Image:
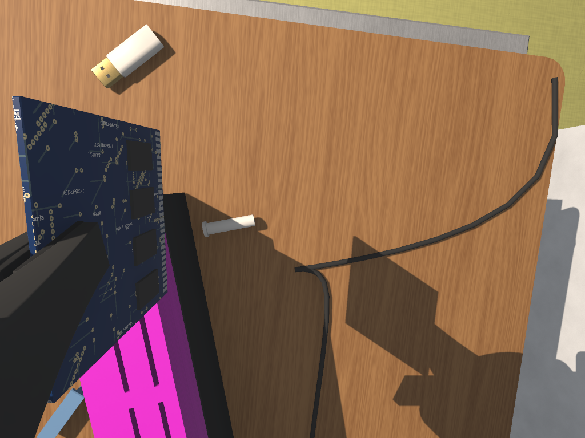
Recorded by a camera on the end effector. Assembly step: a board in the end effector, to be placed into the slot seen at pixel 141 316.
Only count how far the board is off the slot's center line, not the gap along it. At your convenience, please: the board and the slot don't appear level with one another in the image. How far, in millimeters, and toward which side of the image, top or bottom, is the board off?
Toward the top, 41.1 mm
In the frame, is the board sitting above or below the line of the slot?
Above
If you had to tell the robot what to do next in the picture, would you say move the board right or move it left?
I'd say move it left.
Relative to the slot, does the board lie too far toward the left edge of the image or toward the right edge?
It lies too far toward the right edge.
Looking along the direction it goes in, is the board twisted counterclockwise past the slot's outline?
No.
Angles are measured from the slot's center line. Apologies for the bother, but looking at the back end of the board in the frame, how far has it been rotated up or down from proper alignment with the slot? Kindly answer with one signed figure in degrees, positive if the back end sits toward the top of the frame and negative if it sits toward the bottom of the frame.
-3°
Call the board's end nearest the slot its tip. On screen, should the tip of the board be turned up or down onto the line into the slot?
down
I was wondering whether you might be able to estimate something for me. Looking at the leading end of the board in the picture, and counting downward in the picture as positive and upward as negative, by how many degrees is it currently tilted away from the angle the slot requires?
-3°
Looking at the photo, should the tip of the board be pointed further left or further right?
It should be pointed further left.
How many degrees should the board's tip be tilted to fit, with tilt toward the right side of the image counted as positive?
-6°
